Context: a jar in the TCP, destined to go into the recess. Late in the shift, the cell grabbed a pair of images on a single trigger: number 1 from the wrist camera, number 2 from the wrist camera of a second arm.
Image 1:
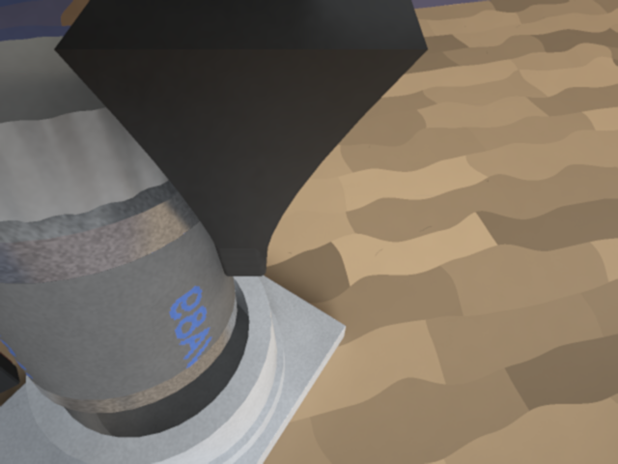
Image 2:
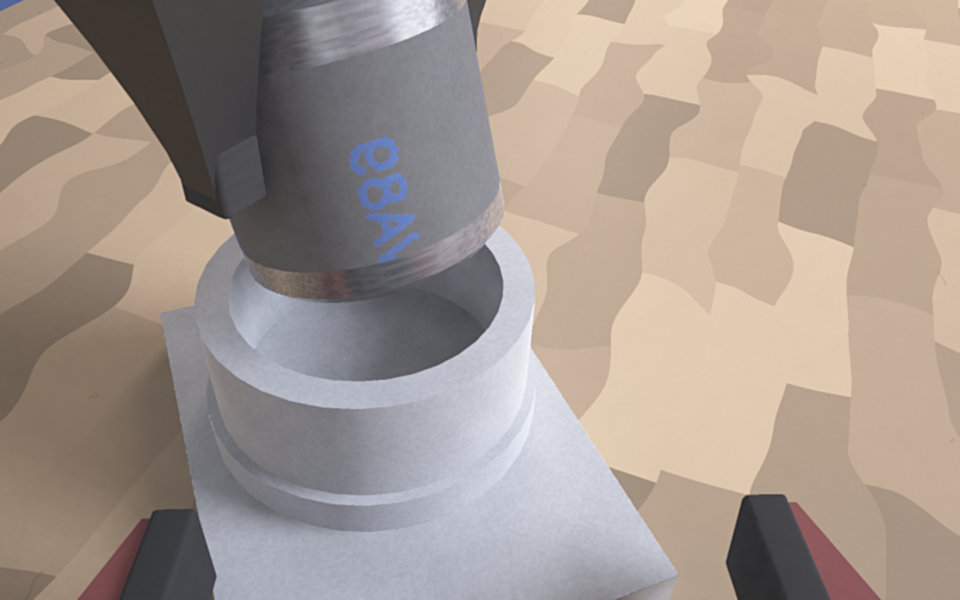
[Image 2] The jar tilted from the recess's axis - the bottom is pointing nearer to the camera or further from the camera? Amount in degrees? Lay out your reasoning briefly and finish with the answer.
If it were straight, the jar would be seen about 53° from end-on
It's seen about 65° from end-on
Its rear end leans 65 - 53 = 12° further from the camera, so its bottom points nearer to the camera
Answer: nearer, 12°

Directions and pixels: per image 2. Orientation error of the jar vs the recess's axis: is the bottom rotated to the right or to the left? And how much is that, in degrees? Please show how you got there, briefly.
Bottom at [379, 238]
30 mm back along its center line: [330, 65]
If it were straight, that would be at [369, 74]
The difference has a component of 38.7 px to the left
At about 6.78 px/mm, that's 38.7 / 6.78 = 5.7 mm
Its rear end leans asin(5.7 / 30) = 11° that way, so its bottom points to the right
Answer: right, 11°

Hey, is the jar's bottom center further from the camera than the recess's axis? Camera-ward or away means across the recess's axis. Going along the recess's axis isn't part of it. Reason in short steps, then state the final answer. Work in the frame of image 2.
Image 2: bottom at [379, 238], recess at [368, 281]
Image 1: bottom at [141, 323], recess at [153, 331]
Let g be the gap along the axis, d the offset away from image 2's camera, and s the offset to the right in image 2
s ≈ 2.4 mm
In image 2 it looks 7.2 mm out along the axis: 0.77 g + 0.64 d - 0.01 s = 7.2
In image 1 it looks -1.1 mm across the axis (right is positive): 1.0 d - 0.07 s = -1.1
Solving: g = 10.2 mm, d = -0.9 mm
Answer: no

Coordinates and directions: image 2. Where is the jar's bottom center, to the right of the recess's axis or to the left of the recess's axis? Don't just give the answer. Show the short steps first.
Bottom at [379, 238], recess at [368, 281]
Gap along the axis ≈ 10.2 mm
Pushed straight in, it lands at [382, 284]
Its miss has a component of 13.6 px to the right
Scale that way ≈ 5.62 px/mm
Offset = 13.6 / 5.62 = 2.4 mm
Answer: right

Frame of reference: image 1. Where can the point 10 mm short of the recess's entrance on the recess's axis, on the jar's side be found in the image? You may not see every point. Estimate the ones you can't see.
[140, 314]

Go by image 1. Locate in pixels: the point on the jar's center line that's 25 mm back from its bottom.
[108, 239]

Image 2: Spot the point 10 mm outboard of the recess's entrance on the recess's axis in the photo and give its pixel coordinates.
[364, 237]

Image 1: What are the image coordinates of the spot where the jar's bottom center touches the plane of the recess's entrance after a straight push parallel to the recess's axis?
[155, 340]

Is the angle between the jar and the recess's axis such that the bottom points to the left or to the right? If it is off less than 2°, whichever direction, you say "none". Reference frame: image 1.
none

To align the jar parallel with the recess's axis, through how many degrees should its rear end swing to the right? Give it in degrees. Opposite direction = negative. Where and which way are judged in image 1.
-1
